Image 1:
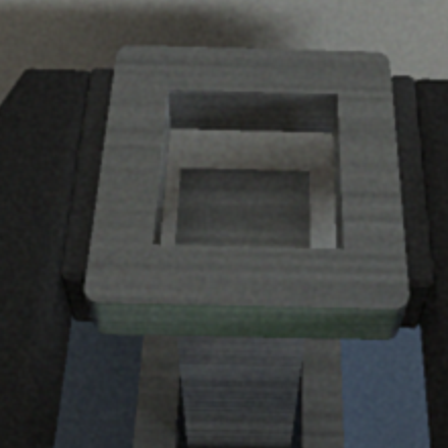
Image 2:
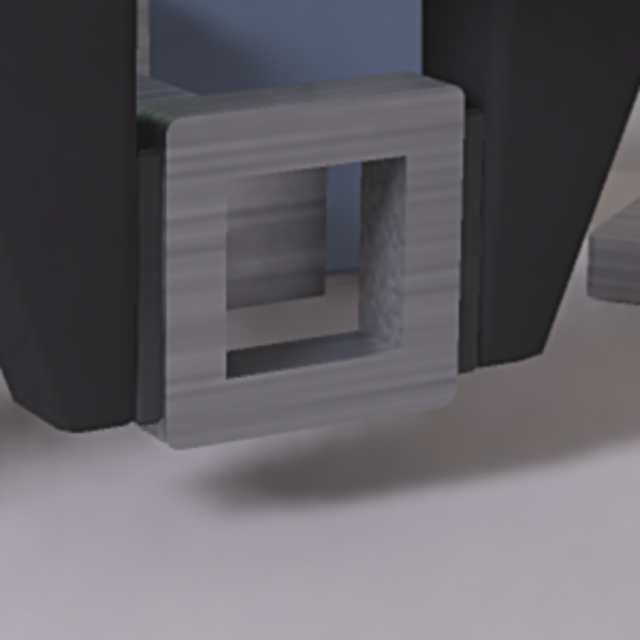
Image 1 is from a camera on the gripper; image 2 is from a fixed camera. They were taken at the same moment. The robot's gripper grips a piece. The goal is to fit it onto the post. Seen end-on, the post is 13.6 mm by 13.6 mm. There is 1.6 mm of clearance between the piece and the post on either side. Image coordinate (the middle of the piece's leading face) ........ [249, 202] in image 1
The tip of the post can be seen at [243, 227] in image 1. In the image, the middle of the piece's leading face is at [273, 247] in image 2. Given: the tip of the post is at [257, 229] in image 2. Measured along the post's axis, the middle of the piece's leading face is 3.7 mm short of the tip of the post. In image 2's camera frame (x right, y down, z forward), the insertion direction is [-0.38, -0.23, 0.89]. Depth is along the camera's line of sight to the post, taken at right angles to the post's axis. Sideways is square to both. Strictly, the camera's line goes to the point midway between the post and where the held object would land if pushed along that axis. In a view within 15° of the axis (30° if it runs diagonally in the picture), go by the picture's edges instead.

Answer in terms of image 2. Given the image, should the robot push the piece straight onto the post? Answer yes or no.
Yes. It's lined up and straight, so slide it straight on.

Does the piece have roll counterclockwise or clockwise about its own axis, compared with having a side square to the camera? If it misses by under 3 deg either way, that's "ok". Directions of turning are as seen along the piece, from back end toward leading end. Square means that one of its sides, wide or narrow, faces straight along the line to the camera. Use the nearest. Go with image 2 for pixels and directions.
Counterclockwise
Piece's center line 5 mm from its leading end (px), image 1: [250, 175]
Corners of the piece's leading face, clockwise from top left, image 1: [123, 85], [381, 91], [399, 341], [91, 335]
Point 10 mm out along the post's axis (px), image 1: [244, 175]
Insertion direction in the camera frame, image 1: [-0.03, 0.64, 0.77]
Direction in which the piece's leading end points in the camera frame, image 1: [-0.03, 0.64, 0.77]
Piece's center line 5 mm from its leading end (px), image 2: [304, 261]
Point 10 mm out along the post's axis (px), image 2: [318, 255]
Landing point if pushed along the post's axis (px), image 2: [251, 238]
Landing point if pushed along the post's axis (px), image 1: [249, 220]
